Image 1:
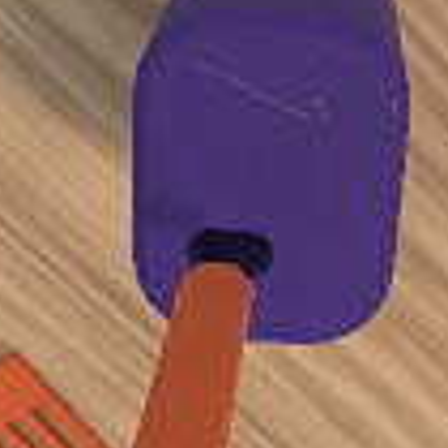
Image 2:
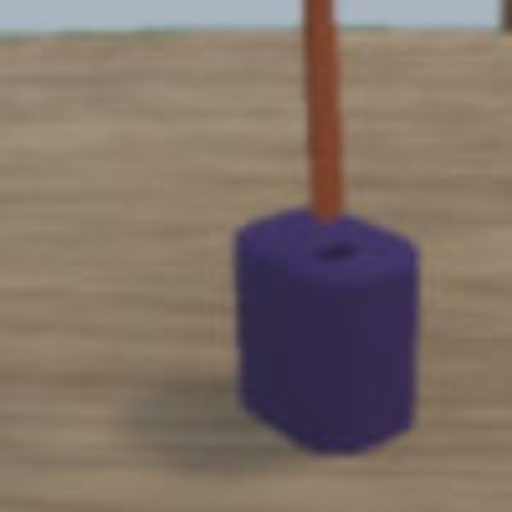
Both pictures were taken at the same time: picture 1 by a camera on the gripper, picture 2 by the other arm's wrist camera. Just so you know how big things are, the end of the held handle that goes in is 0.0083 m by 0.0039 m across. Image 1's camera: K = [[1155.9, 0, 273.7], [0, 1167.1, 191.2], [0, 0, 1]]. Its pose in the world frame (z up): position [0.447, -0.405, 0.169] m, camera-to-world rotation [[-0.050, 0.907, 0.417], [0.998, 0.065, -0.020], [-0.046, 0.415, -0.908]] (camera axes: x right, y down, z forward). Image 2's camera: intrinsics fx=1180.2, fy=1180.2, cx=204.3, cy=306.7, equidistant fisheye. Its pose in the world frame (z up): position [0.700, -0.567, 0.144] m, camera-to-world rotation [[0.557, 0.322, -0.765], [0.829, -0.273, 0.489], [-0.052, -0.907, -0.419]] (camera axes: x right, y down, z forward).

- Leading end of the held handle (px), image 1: (220,272)
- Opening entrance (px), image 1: (230,253)
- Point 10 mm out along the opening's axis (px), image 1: (223,294)
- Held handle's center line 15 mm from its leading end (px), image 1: (204,340)
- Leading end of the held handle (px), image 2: (328,220)
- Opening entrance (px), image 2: (334,252)
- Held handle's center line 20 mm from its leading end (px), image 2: (324,133)
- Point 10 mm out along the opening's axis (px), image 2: (334,210)
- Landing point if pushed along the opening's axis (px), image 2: (328,251)
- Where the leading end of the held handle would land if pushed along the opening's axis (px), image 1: (226,243)
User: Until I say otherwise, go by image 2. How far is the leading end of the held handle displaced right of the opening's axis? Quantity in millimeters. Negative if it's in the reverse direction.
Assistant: -1
